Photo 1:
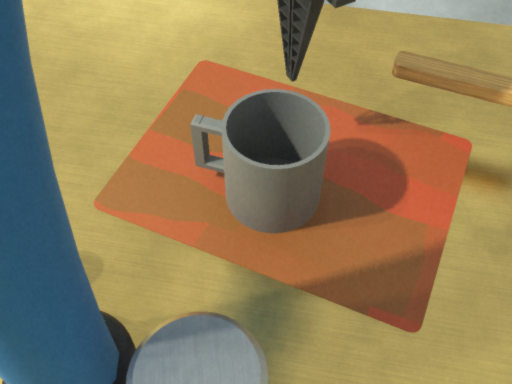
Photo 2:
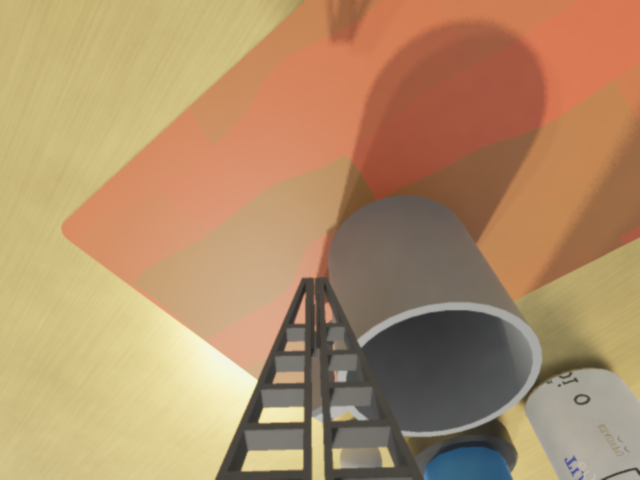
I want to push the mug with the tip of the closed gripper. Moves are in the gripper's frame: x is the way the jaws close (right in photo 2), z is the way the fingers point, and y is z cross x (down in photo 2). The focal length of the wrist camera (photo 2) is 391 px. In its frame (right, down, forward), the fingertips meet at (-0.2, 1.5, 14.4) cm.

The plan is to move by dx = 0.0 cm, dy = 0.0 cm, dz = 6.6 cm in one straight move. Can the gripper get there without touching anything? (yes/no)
yes

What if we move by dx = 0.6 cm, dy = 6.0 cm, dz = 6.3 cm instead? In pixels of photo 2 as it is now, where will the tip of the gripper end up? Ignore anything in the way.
(325, 293)

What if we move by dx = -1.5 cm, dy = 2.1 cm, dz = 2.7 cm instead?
(280, 280)

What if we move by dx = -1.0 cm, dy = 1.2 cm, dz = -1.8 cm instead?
(286, 343)
